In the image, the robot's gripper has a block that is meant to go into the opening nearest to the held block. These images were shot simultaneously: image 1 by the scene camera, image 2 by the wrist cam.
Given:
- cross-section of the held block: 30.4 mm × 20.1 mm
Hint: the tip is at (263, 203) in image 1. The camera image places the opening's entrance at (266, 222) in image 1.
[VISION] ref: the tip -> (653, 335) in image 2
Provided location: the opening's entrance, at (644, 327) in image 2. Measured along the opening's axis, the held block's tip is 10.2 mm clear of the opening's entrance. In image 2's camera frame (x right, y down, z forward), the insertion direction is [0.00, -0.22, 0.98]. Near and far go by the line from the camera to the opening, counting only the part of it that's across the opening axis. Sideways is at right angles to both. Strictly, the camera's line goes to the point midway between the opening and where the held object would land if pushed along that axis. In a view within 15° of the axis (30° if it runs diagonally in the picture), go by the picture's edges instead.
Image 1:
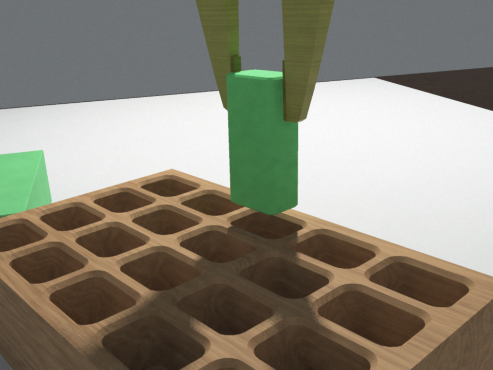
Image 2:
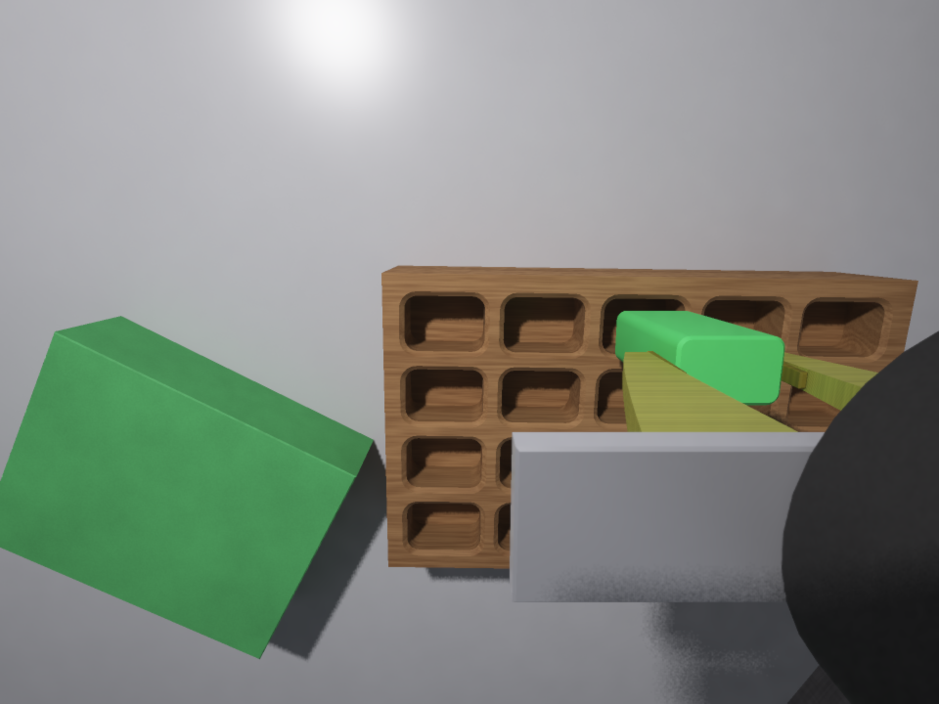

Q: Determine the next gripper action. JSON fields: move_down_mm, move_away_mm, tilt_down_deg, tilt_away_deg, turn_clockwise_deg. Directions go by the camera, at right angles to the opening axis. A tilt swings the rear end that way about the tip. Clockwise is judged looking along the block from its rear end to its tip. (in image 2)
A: {"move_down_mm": -1.1, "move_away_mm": -0.8, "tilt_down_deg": 1, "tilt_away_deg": 1, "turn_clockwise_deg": 1}
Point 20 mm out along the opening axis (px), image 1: (264, 183)
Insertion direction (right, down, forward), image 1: [0.04, 0.94, 0.33]
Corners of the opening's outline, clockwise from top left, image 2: (606, 298), (688, 300), (682, 355), (602, 354)
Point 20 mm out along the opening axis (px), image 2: (662, 336)
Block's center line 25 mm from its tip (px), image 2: (678, 347)
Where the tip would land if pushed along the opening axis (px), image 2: (645, 330)
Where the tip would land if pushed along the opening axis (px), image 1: (264, 222)
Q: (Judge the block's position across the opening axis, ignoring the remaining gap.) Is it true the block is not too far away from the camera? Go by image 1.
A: Yes
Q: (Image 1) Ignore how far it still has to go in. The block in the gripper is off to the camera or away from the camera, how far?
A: To the camera, 1.1 mm.
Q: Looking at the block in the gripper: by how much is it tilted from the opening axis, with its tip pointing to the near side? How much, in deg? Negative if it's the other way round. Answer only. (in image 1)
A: 1
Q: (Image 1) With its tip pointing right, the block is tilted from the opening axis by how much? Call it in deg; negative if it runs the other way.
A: -1
